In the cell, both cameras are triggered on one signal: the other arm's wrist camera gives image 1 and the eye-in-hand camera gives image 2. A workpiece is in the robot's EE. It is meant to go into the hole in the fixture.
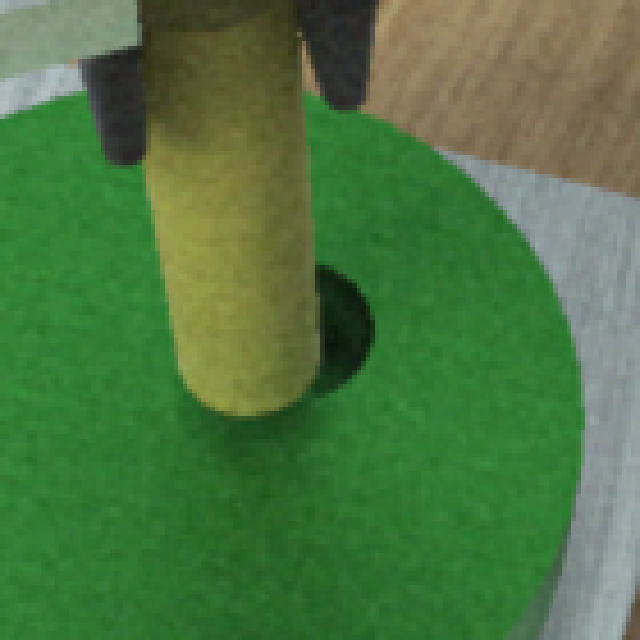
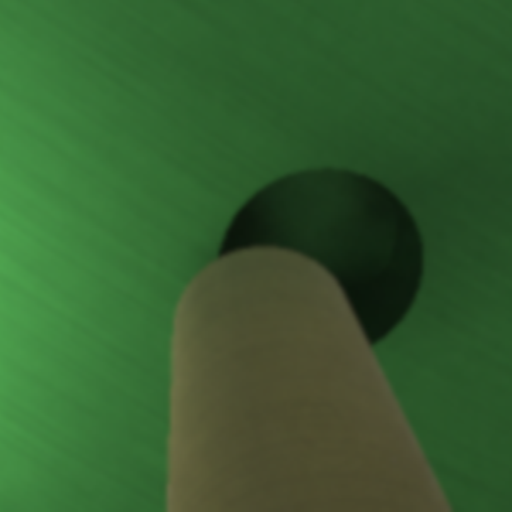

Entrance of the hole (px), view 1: x=289, y=329
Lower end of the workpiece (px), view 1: x=249, y=354
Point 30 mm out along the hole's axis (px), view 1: x=279, y=204
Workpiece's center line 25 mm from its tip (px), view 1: x=236, y=250
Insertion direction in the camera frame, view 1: [0.03, 0.45, 0.89]
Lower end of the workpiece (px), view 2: x=262, y=328
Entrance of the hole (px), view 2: x=321, y=266
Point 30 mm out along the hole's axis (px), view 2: x=360, y=351
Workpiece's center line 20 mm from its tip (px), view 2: x=276, y=393
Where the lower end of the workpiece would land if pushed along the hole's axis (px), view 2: x=258, y=314
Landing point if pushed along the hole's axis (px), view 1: x=251, y=375

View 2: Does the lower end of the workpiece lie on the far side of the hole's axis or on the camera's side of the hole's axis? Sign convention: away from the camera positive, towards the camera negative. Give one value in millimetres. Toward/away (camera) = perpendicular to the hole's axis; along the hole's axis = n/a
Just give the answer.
3

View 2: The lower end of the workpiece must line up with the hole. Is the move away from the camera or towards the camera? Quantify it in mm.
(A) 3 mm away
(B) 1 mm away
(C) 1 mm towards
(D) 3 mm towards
D

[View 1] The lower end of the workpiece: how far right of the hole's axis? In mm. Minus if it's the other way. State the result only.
-6

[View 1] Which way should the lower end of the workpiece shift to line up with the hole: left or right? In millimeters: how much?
6 mm right
